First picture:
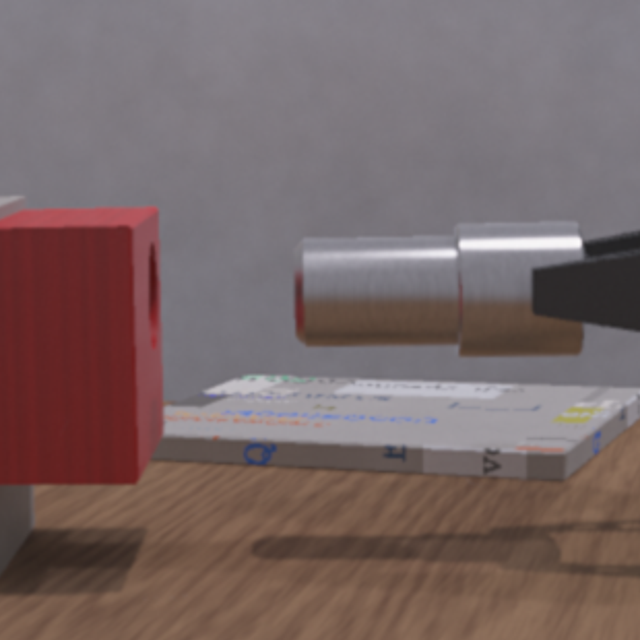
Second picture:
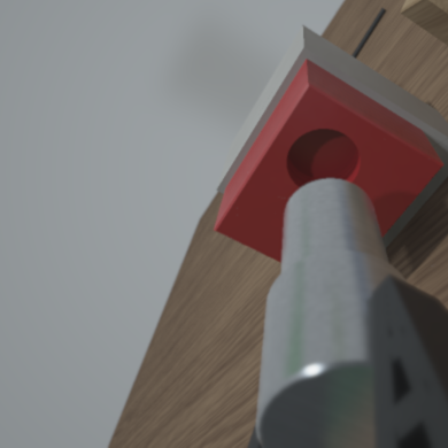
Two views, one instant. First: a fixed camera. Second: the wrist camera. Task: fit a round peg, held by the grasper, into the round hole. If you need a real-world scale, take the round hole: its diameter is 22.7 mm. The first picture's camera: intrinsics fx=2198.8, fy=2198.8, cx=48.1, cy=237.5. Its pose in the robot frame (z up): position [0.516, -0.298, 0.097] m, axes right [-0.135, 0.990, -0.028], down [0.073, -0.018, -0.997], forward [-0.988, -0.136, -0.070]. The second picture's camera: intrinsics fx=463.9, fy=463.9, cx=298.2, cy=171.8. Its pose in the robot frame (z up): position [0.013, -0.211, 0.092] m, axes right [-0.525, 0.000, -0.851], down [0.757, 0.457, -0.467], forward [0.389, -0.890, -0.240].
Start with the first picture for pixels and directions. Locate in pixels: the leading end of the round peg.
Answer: (295, 293)
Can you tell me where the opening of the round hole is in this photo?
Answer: (153, 295)
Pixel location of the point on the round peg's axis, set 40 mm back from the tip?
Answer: (492, 290)
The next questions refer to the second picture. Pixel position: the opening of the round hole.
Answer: (323, 163)
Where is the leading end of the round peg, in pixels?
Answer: (328, 214)
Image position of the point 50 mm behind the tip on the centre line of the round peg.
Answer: (347, 387)
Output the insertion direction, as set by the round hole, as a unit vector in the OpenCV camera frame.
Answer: [0.00, -0.46, 0.89]
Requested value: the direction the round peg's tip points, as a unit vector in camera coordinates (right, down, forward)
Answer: [0.00, -0.46, 0.89]
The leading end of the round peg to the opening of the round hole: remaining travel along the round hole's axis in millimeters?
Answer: 29 mm
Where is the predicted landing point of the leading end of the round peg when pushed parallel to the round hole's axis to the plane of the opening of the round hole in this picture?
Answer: (323, 163)
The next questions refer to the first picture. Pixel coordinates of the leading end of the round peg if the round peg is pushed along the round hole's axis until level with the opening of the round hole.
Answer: (153, 295)
